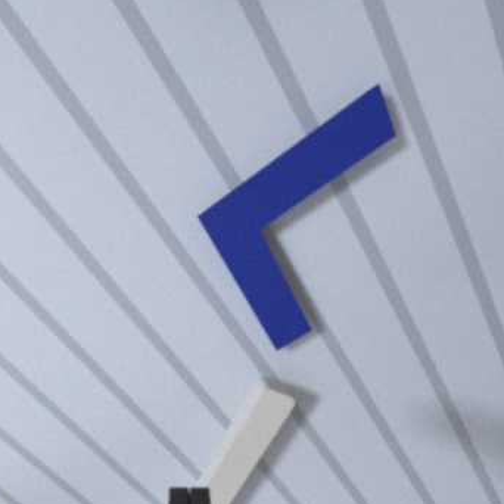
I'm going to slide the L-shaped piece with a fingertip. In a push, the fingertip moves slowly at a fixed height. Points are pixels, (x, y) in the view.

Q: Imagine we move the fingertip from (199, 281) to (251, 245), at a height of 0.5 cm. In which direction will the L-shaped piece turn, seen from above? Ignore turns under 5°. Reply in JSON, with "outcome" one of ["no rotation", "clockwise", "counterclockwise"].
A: {"outcome": "no rotation"}
